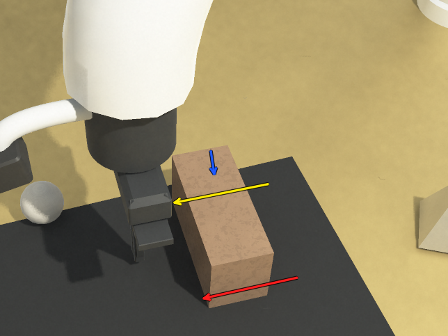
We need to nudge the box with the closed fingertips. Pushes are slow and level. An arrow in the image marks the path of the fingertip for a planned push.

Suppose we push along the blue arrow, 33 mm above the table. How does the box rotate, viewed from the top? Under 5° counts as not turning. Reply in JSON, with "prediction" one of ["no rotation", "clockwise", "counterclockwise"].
{"prediction": "no rotation"}
